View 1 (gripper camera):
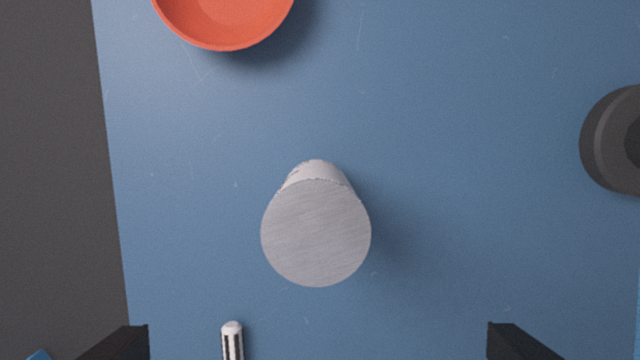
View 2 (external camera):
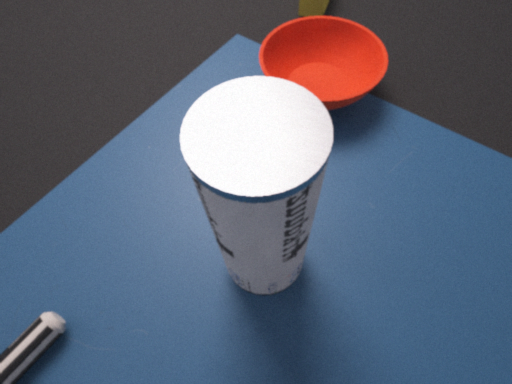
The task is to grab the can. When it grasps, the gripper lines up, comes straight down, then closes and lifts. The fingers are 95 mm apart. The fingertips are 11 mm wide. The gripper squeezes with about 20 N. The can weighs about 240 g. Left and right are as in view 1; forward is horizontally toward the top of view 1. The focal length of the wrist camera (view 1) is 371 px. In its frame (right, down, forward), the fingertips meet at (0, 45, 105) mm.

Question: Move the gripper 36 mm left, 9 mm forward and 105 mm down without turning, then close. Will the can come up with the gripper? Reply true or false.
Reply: false

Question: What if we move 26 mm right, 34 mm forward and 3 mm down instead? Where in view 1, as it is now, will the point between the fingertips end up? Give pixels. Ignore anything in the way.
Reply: (412, 220)

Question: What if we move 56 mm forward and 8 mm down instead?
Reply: (318, 139)

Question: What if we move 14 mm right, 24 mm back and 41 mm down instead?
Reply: (353, 339)

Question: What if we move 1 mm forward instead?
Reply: (318, 336)
